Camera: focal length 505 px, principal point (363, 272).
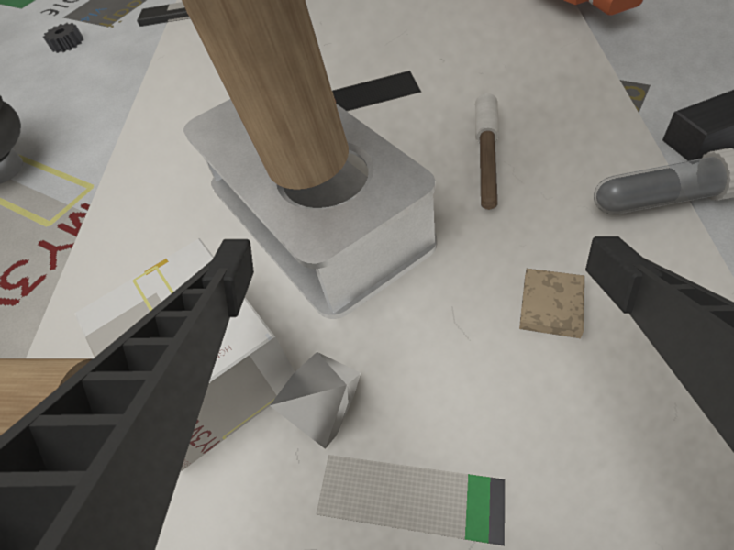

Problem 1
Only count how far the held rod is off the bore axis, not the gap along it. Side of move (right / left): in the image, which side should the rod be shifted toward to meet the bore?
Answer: Right
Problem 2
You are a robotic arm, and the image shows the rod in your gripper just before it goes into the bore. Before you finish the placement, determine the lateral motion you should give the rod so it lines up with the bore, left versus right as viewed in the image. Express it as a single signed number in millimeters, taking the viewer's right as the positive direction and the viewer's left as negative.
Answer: +4.3 mm
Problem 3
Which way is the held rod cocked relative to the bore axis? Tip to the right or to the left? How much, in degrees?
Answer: 4 degrees right
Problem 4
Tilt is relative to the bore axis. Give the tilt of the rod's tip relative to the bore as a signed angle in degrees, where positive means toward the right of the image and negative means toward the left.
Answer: +4°
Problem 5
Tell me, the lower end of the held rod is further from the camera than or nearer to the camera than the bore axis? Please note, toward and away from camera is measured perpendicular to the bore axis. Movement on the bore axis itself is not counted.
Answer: Further
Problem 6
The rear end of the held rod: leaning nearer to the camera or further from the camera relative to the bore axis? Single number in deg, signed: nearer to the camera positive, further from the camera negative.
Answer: 2
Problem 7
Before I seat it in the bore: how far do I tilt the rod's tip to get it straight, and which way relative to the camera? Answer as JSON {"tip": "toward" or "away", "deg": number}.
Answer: {"tip": "toward", "deg": 2}
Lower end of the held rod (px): (307, 157)
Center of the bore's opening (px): (324, 173)
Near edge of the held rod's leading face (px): (315, 186)
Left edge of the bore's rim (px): (282, 184)
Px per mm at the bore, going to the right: 2.9
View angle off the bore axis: 49 degrees
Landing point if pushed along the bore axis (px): (309, 165)
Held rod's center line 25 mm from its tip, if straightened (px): (289, 94)
